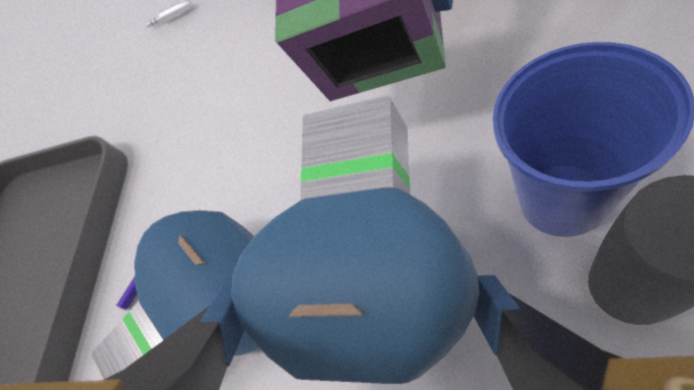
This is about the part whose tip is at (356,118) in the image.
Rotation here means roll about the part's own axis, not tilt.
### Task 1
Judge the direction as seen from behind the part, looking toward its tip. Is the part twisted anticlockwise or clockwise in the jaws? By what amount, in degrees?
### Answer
anticlockwise, 22°
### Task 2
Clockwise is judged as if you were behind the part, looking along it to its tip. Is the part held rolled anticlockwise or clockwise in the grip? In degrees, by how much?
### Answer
anticlockwise, 22°
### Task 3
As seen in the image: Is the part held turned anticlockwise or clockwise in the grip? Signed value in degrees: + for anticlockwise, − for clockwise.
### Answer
+22
